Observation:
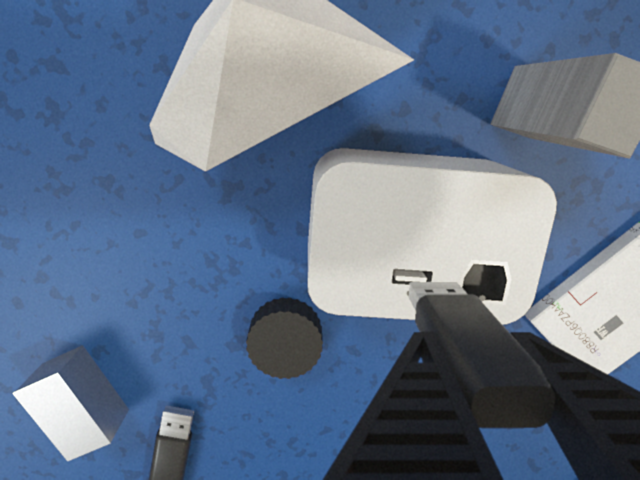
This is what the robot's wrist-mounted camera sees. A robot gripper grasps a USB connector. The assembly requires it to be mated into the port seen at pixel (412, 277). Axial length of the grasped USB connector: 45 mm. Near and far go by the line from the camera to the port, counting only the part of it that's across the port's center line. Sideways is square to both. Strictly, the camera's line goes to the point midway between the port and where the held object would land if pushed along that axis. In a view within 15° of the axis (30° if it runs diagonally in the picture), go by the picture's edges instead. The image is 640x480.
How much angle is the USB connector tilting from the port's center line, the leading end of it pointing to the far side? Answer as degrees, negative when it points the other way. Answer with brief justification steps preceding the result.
If it were straight, the USB connector would be seen about 28° from end-on
It's seen about 28° from end-on
Its back end leans 28 - 28 = 0°
Answer: 0

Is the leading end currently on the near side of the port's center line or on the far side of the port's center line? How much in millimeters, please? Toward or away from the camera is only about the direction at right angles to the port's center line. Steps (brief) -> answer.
Leading end at (432, 290), port at (412, 277)
Gap along the axis ≈ 27.8 mm
Pushed straight in, it lands at (409, 252)
Its miss has a component of 23.0 px to the near side
Scale that way ≈ 2.97 px/mm
Offset = 23.0 / 2.97 = 7.7 mm
Answer: Near side, 7.7 mm

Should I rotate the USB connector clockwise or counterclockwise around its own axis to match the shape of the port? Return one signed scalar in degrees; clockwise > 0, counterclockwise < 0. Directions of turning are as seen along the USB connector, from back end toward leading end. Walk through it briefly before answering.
Across its leading end, its midline runs from (408, 290) to (456, 290)
Matched to the port, that would run from (409, 288) to (456, 291)
So it's rolled about 4° counterclockwise
Answer: 4

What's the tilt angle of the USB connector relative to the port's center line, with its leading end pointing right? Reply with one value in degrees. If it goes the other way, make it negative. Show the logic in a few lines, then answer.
Leading end at (432, 290)
30 mm back along its center line: (476, 354)
If it were straight, that would be at (474, 356)
The difference has a component of 2.4 px right
At about 5.45 px/mm, that's 2.4 / 5.45 = 0.4 mm
Its back end leans asin(0.4 / 30) = 1° that way, so its leading end points left
Answer: -1

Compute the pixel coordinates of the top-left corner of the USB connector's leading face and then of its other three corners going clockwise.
(409, 281), (457, 281), (455, 298), (408, 298)

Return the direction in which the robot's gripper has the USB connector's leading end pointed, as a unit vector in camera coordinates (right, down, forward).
[-0.03, -0.29, 0.96]

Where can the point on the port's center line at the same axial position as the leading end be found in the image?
(436, 319)
